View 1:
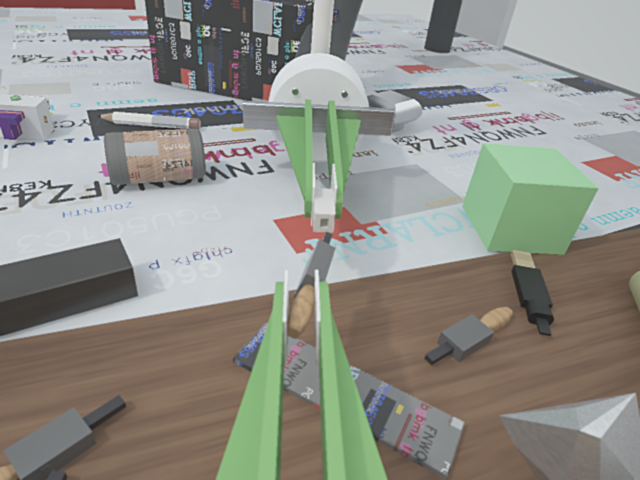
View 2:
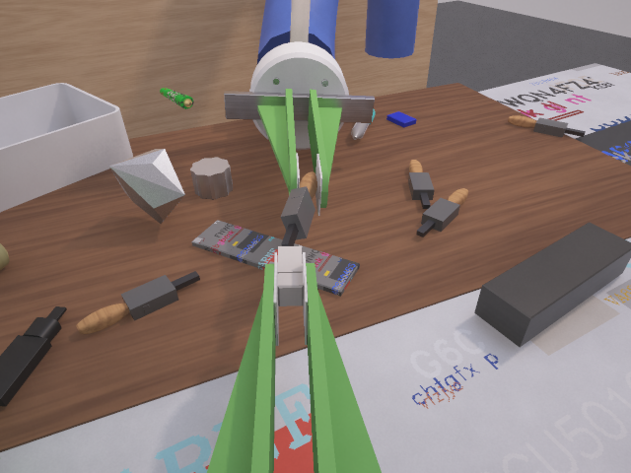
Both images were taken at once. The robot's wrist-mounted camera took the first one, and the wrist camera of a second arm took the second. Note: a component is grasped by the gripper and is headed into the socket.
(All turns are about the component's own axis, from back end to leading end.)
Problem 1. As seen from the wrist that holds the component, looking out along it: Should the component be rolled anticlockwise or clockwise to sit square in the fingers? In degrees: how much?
21.7 deg anticlockwise
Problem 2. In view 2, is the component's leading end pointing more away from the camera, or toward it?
toward
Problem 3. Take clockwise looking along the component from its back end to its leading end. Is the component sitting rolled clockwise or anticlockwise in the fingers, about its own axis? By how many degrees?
21.7 deg clockwise
